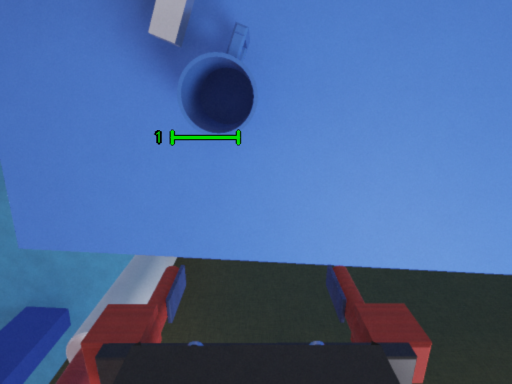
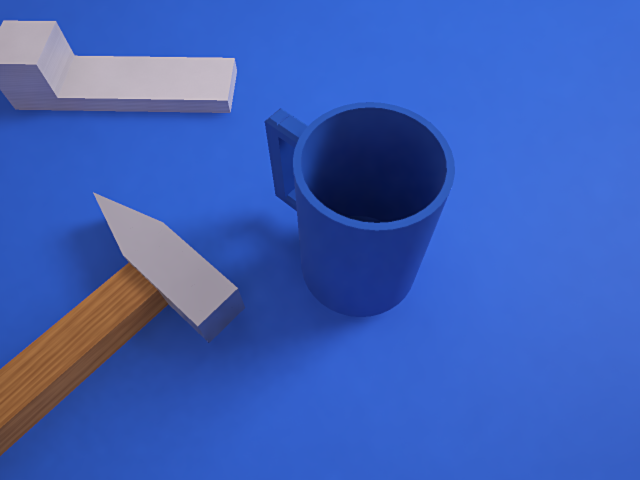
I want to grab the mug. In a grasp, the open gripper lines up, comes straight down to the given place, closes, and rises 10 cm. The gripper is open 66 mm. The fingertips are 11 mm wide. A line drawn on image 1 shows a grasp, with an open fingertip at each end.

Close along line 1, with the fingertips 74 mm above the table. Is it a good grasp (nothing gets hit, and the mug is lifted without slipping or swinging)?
No
